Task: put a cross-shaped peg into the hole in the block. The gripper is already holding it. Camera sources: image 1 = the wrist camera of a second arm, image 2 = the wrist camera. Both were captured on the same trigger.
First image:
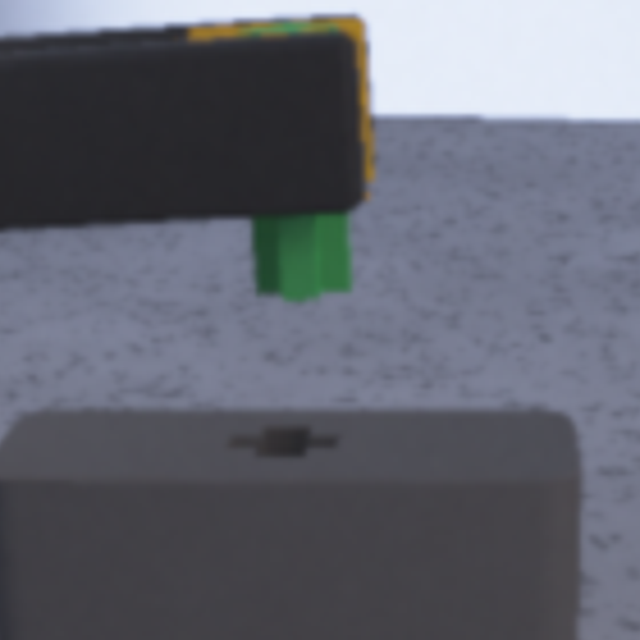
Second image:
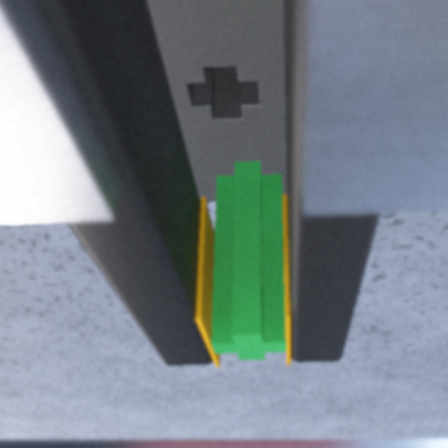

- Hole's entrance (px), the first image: (283, 440)
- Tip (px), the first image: (304, 289)
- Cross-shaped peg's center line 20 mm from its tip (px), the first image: (293, 118)
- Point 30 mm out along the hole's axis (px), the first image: (276, 183)
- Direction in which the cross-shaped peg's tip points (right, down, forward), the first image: [0.07, 0.95, 0.29]
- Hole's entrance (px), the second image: (224, 95)
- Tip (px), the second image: (250, 182)
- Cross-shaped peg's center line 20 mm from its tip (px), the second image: (249, 287)
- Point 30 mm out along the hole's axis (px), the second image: (221, 244)
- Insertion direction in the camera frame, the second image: [-0.02, -0.94, 0.35]
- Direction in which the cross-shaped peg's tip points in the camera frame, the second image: [-0.02, -0.92, 0.39]
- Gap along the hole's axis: 1.68 cm
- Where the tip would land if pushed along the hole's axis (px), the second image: (250, 104)
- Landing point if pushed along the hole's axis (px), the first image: (308, 429)
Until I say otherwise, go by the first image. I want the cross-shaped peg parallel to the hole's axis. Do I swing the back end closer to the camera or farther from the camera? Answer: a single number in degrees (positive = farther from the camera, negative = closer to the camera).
0
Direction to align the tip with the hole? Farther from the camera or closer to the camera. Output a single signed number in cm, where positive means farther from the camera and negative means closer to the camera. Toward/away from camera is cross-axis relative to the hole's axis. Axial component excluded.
-0.41
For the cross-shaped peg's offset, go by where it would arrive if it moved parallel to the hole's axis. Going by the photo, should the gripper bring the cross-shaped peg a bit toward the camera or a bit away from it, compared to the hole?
A bit toward the camera, 4.1 mm.
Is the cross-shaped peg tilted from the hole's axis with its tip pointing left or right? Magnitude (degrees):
2° right
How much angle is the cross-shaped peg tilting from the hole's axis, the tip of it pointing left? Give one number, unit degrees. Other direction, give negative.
-2
